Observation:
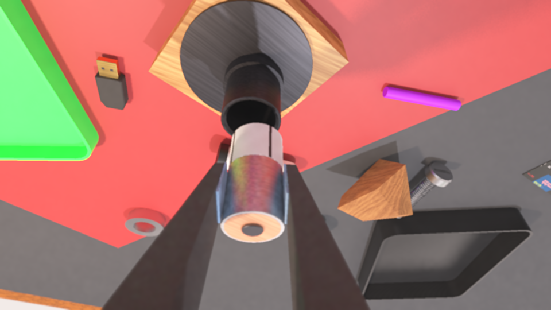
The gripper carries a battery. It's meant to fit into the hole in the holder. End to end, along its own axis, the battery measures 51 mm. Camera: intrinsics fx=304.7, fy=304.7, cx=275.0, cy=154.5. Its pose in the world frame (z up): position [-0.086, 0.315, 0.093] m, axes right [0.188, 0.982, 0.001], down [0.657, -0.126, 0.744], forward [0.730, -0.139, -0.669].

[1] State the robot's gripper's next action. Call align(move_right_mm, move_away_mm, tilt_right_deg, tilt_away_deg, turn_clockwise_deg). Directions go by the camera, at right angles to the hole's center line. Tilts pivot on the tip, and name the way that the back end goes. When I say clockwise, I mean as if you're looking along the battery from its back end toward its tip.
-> align(-4.0, -4.5, 0, 0, 0)

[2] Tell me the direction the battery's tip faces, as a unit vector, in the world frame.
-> [0.00, 0.00, -1.00]

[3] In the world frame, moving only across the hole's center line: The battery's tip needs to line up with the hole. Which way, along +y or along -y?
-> -y

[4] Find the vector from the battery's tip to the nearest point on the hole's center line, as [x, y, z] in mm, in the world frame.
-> [-5.4, -2.6, 0.0]
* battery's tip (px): (257, 141)
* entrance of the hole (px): (250, 121)
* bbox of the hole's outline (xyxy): [225, 101, 276, 139]
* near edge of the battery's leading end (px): (258, 122)
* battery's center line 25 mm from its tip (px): (255, 179)
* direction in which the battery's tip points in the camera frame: [0.00, -0.74, 0.67]

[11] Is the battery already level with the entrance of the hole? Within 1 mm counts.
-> no
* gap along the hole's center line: 1.0 cm
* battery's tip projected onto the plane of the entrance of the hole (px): (258, 128)
